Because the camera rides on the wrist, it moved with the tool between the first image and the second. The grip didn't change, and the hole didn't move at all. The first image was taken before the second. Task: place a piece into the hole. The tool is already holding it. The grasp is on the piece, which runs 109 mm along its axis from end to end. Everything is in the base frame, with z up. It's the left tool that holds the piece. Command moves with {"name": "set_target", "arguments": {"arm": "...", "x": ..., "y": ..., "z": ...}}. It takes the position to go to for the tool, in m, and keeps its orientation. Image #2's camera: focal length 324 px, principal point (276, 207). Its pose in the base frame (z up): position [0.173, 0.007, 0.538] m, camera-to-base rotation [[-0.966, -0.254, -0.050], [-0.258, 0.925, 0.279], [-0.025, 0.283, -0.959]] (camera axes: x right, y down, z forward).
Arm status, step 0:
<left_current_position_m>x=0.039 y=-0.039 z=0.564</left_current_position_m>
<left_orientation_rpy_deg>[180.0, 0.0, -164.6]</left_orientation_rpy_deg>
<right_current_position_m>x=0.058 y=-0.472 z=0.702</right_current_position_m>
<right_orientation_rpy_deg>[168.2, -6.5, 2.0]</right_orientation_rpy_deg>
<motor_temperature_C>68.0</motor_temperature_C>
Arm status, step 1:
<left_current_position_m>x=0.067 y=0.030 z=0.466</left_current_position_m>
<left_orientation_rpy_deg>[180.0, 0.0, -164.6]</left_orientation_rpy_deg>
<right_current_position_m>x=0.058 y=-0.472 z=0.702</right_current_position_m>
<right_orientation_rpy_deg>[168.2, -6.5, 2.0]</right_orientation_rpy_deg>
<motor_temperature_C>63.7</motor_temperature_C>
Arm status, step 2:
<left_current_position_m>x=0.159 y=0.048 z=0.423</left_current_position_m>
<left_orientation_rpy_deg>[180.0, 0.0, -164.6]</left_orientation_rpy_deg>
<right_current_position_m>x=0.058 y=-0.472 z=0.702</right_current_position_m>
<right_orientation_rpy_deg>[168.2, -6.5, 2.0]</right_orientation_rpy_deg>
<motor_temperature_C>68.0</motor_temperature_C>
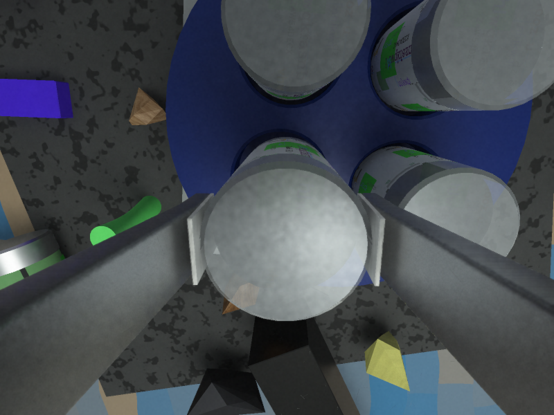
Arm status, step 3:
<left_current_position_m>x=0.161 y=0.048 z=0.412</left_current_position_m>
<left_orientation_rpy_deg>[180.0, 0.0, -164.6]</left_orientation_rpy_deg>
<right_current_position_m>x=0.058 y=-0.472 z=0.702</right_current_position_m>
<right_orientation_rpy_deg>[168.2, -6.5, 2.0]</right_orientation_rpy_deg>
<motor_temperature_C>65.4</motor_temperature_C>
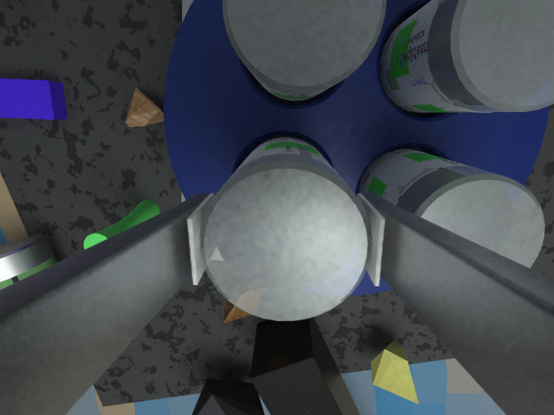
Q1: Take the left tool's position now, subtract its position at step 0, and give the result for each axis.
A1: x=0.122 y=0.087 z=-0.152

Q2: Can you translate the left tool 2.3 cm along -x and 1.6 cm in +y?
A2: {"name": "set_target", "arguments": {"arm": "left", "x": 0.138, "y": 0.064, "z": 0.412}}
